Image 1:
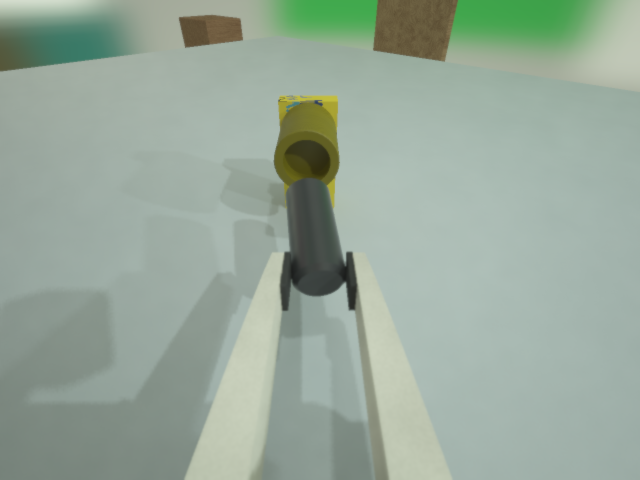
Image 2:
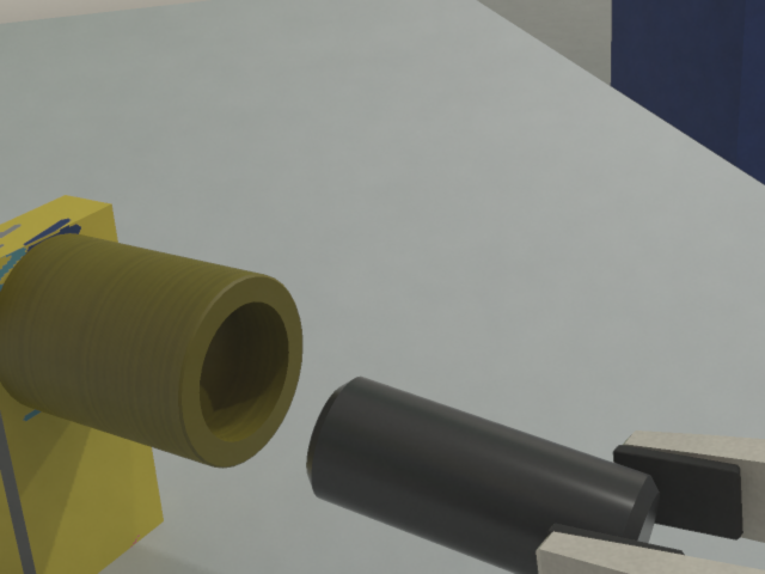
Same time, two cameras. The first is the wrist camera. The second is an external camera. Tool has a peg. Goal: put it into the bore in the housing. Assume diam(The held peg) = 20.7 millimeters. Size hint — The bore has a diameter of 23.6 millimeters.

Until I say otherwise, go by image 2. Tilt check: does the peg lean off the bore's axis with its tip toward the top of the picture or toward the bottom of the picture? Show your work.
Tip at (331, 433)
30 mm back along its center line: (504, 496)
If it were straight, that would be at (496, 481)
The difference has a component of 13.3 px toward the bottom of the picture
At about 6.68 px/mm, that's 13.3 / 6.68 = 2.0 mm
Its rear end leans asin(2.0 / 30) = 4° that way, so its tip points toward the top of the picture
Final answer: Up

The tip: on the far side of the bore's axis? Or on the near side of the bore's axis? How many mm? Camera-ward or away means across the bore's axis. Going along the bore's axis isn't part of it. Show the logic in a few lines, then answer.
Image 2: tip at (331, 433), bore at (246, 371)
Image 1: tip at (307, 193), bore at (306, 162)
Let g be the gap along the axis, d the offset away from image 2's camera, and s the offset downward in image 2
s ≈ 5.9 mm
In image 2 it looks 15.8 mm out along the axis: 0.81 g + 0.58 d - 0.01 s = 15.8
In image 1 it looks 1.1 mm across the axis (right is positive): 0.85 d - 0.53 s = 1.1
Solving: g = 16.0 mm, d = 5.0 mm
Final answer: Far side, 5.0 mm

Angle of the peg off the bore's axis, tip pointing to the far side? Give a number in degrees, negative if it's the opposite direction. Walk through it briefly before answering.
If it were straight, the peg would be seen about 59° from end-on
It's seen about 70° from end-on
Its rear end leans 70 - 59 = 11° to the far side, so its tip points to the near side
Final answer: -11

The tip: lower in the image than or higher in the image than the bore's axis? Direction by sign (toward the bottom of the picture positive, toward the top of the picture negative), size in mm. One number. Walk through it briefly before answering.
Tip at (331, 433), bore at (246, 371)
Gap along the axis ≈ 15.9 mm
Pushed straight in, it lands at (253, 411)
Its miss has a component of 35.9 px toward the bottom of the picture
Scale that way ≈ 6.05 px/mm
Offset = 35.9 / 6.05 = 5.9 mm
Final answer: +5.9

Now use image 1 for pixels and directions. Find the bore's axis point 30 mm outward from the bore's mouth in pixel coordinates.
(304, 194)

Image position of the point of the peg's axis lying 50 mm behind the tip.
(319, 280)

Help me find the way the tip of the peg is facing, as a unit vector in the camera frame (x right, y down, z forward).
[-0.12, -0.74, 0.66]

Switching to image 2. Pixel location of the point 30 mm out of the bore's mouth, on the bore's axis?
(401, 413)

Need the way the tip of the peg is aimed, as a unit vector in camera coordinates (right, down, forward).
[-0.90, -0.28, 0.34]

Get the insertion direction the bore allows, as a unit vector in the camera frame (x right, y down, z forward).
[-0.84, -0.18, 0.51]

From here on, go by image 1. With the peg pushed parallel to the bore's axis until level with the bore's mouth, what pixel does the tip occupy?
(308, 177)
